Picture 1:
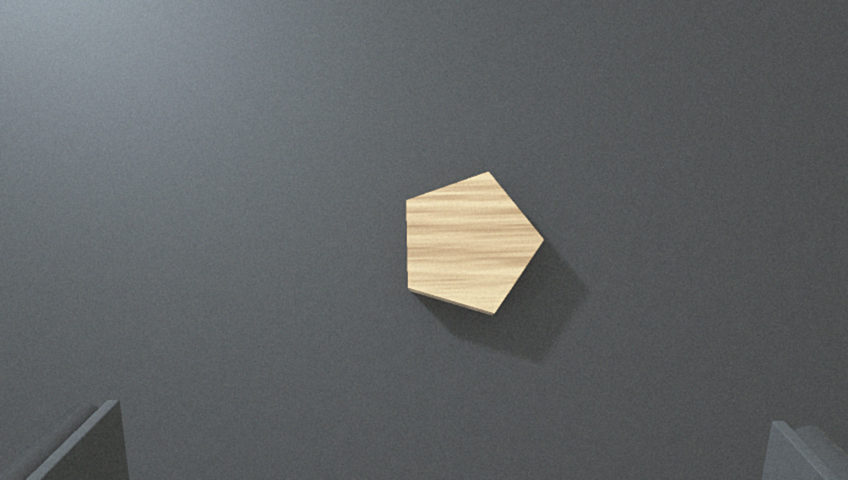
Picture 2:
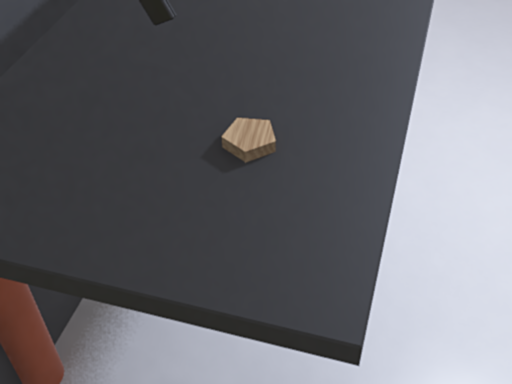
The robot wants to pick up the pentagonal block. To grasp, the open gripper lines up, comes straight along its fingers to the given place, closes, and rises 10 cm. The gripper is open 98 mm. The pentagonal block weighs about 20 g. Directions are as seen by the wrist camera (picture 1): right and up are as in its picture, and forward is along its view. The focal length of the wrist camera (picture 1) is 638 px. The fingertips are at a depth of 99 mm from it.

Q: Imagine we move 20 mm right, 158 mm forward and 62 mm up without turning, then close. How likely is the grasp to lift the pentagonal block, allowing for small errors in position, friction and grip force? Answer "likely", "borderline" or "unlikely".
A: borderline
